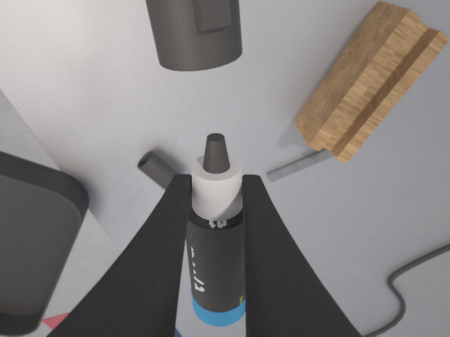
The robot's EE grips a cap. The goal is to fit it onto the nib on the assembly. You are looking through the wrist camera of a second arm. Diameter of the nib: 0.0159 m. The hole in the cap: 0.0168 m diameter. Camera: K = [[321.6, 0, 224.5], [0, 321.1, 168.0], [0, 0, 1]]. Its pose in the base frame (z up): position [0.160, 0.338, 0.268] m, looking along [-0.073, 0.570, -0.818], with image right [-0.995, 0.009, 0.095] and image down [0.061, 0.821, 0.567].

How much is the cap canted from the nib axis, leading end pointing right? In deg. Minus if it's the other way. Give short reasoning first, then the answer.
Leading end at x=200, y=57
10 mm back along its center line: x=194, y=10
If it were straight, that would be at x=198, y=9
The difference has a component of 4.4 px left
At about 4.65 px/mm, that's 4.4 / 4.65 = 0.9 mm
Its tail end leans asin(0.9 / 10) = 5° that way, so its leading end points right
So: +5
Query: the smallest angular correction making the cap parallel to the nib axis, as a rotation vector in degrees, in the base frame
[1, 0, -5]
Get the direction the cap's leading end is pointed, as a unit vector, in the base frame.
[-0.10, 1.00, -0.01]
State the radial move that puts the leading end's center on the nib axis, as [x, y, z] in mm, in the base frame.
[-2.9, 0.0, 0.2]
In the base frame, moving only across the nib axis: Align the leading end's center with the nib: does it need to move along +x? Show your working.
Move right ≈ 2.9 mm, along [-1.00, 0.00, 0.04]
Move to the far side ≈ -0.1 mm, along [-0.04, 0.00, -1.00]
x: 2.9 × -1.0 + -0.1 × -0.04 = -2.9 mm
So: No
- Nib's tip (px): x=215, y=137
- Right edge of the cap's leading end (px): x=242, y=52
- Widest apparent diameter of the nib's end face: 17 px
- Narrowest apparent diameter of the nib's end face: 9 px
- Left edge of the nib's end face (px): x=206, y=137
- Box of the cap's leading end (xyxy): [159, 44, 242, 71]
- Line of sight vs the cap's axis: 74°
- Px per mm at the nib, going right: 3.7
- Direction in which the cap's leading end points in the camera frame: [0.10, 0.81, 0.58]
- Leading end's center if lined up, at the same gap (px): x=213, y=56
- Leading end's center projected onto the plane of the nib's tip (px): x=205, y=137
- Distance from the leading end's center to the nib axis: 2.9 mm
